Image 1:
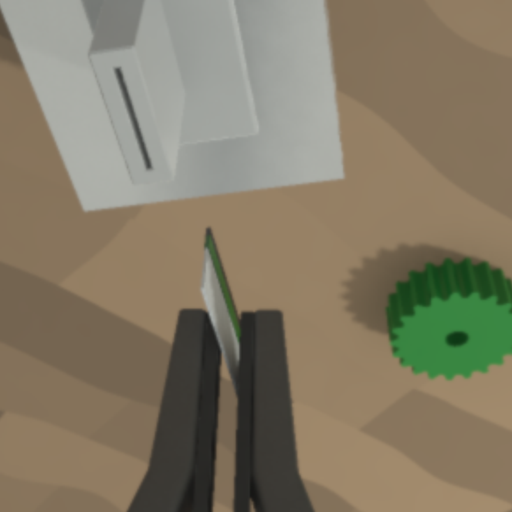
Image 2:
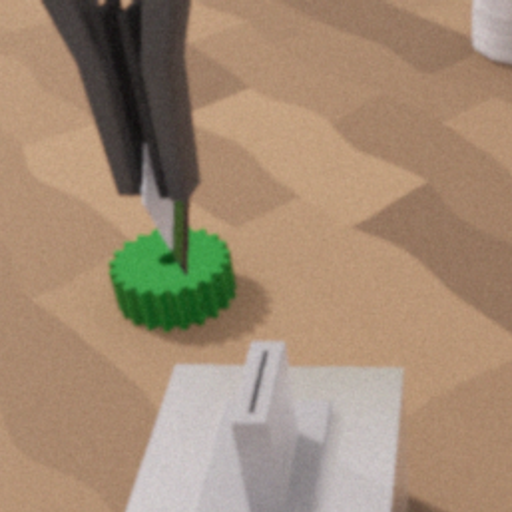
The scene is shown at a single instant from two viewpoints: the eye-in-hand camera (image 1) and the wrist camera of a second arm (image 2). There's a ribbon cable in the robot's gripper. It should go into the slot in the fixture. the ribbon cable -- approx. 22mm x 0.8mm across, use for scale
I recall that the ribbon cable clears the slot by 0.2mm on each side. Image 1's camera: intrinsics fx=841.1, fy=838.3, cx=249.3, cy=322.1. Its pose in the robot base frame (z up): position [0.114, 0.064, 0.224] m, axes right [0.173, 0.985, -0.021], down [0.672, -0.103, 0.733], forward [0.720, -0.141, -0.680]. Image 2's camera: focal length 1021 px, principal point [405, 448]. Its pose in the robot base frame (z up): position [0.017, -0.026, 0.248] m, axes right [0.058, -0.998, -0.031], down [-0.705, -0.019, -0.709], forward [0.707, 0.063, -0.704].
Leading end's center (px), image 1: [226, 284]
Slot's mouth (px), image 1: [133, 121]
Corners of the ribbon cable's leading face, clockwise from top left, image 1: [206, 228], [210, 227], [245, 336], [241, 337]
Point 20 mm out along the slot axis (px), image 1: [119, 187]
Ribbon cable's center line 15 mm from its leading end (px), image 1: [225, 321]
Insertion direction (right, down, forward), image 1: [0.02, -0.73, 0.68]
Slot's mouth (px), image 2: [258, 380]
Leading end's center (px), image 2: [187, 235]
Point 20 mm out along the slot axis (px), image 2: [247, 312]
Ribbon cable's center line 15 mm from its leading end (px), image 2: [164, 194]
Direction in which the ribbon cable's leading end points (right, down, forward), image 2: [0.14, 0.41, 0.90]
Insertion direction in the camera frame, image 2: [0.03, 0.71, 0.70]
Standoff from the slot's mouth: 29 mm
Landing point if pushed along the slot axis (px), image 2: [208, 334]
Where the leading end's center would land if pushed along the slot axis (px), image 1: [232, 183]

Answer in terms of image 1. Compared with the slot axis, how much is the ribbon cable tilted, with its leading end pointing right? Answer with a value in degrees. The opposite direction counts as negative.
+1

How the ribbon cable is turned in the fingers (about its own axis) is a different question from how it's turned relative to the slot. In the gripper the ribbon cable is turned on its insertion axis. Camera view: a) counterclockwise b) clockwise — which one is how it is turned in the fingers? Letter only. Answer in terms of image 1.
a

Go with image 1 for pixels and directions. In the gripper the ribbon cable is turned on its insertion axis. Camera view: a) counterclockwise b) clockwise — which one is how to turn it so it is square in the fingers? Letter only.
b

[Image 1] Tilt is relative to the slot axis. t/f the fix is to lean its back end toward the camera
false

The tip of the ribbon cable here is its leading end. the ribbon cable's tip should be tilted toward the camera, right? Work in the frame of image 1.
yes

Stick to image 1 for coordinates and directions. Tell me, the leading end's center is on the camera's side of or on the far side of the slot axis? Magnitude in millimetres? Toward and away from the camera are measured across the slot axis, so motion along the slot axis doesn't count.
11 mm to the far side

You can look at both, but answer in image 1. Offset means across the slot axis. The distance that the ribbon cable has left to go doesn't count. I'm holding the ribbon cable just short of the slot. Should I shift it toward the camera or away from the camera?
I should shift it toward the camera.

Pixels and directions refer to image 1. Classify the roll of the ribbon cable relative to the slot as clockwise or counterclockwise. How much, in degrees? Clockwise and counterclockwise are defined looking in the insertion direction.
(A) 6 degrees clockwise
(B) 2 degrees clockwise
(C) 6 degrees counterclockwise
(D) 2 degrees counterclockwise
C
